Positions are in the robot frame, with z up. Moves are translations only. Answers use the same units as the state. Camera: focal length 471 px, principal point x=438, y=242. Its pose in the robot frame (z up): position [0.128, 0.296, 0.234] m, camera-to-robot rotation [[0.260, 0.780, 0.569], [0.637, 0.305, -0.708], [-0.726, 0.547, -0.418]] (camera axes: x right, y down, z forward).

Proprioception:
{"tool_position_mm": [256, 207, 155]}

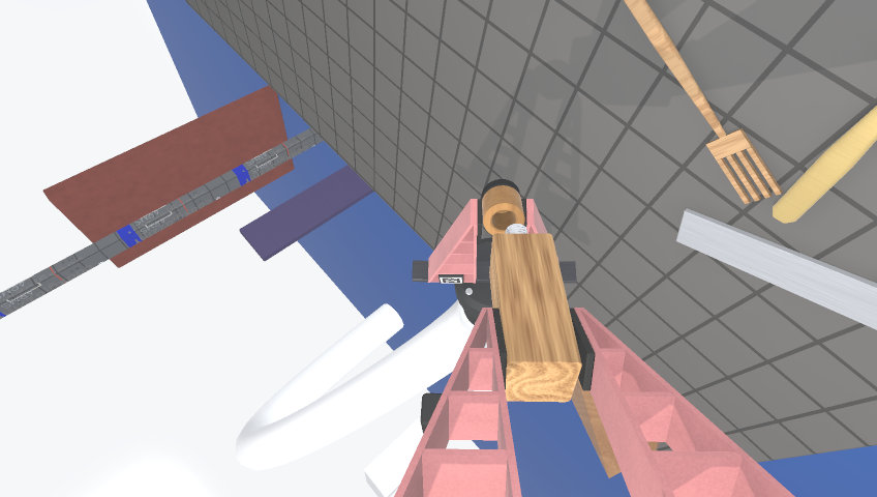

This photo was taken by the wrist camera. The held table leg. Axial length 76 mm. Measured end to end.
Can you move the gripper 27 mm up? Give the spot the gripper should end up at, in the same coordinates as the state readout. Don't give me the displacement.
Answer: [256, 207, 182]
